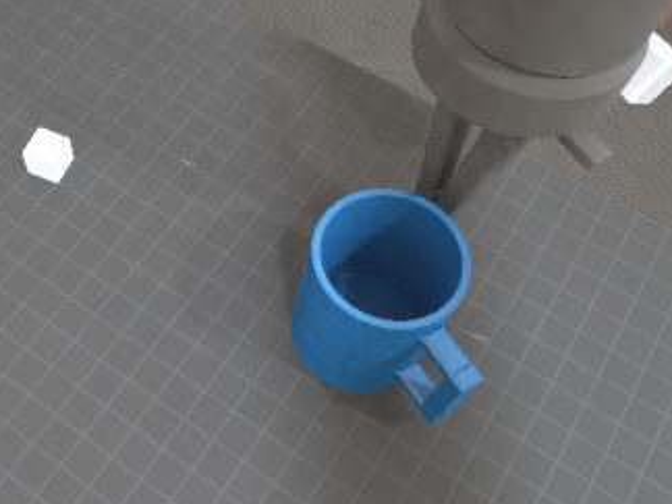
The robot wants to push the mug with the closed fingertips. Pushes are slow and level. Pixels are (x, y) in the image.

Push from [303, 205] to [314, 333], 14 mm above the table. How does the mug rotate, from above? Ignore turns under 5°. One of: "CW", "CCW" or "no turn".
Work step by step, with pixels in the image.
In the image, it goes mostly down.
The center of mass is at [377, 310]. Projected to the push's height, it's at [368, 328].
The push's line passes left of the center of mass.
Pushing down, left of the center of mass, turns it counterclockwise.
Answer: CCW
